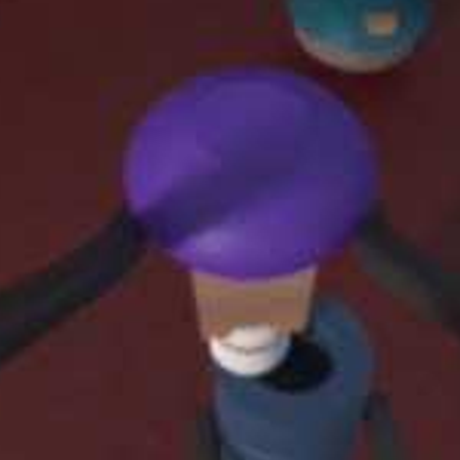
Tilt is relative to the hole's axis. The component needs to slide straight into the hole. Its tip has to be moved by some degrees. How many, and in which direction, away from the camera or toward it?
4 degrees, toward the camera.
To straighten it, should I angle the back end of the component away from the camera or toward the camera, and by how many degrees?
Away from the camera, 4 degrees
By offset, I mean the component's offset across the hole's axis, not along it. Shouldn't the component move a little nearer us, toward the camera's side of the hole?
Yes
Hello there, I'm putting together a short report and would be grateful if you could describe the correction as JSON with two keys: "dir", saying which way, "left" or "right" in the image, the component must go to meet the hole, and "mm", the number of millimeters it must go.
{"dir": "right", "mm": 9.1}
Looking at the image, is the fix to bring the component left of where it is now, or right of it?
The fix is to bring it right.
